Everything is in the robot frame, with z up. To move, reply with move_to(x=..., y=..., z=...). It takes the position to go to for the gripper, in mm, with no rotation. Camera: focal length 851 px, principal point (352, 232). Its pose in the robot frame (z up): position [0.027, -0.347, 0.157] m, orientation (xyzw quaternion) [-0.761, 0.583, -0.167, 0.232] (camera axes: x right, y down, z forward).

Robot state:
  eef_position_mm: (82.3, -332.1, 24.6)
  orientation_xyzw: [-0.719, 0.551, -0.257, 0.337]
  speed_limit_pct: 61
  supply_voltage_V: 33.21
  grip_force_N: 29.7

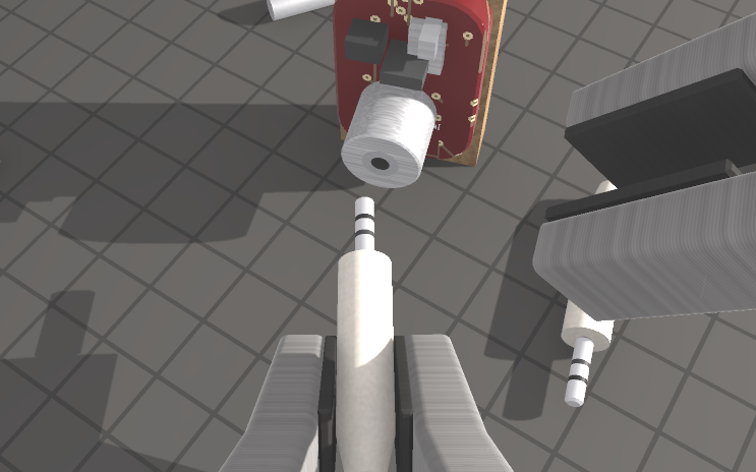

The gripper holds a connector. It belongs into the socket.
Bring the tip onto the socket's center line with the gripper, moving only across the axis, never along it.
move_to(x=82.3, y=-331.9, z=19.7)
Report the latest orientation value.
[-0.719, 0.551, -0.257, 0.337]
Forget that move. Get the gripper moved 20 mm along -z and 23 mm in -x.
move_to(x=59.3, y=-332.1, z=4.6)
